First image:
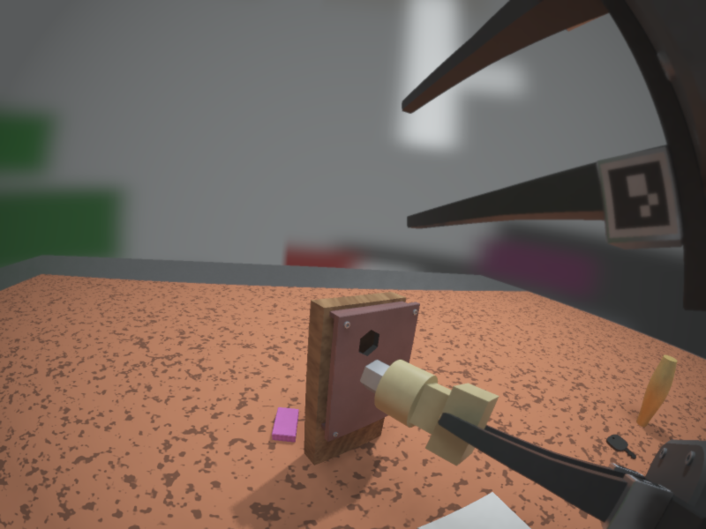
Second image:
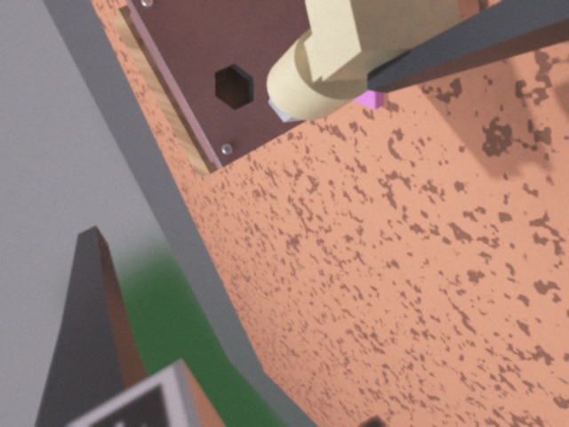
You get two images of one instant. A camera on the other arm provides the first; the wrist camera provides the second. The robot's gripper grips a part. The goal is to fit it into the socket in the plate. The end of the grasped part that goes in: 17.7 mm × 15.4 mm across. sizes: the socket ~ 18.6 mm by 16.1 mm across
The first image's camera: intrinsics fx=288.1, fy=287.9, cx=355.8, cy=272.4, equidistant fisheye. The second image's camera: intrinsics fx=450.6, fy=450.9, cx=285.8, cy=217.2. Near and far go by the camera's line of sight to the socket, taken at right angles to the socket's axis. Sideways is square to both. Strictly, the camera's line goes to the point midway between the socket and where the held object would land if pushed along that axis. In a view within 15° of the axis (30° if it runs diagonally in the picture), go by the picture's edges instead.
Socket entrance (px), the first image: (369, 343)
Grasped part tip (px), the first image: (370, 373)
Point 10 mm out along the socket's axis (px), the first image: (380, 349)
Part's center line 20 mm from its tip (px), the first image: (398, 389)
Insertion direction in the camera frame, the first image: [-0.62, -0.21, 0.76]
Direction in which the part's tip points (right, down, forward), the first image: [-0.69, -0.20, 0.69]
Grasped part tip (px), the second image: (289, 101)
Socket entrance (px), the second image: (234, 86)
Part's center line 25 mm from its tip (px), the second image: (321, 74)
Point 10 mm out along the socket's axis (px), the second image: (243, 79)
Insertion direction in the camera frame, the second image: [-0.45, 0.02, 0.89]
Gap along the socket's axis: 20 mm
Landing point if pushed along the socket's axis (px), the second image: (267, 113)
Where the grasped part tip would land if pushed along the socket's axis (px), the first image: (349, 358)

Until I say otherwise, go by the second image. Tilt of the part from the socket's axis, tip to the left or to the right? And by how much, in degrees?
3 degrees right

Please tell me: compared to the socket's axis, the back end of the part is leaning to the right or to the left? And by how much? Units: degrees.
3 degrees left

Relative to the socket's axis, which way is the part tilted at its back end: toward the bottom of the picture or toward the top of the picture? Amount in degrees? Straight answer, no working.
5 degrees up

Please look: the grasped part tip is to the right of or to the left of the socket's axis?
Right

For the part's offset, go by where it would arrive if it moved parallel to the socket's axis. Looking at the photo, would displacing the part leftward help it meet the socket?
Yes

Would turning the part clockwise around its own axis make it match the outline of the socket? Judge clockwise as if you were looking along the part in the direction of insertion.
No

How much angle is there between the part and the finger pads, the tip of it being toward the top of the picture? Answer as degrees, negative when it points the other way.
-6

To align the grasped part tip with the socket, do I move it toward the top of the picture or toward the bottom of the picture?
Up

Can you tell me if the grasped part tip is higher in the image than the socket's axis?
No
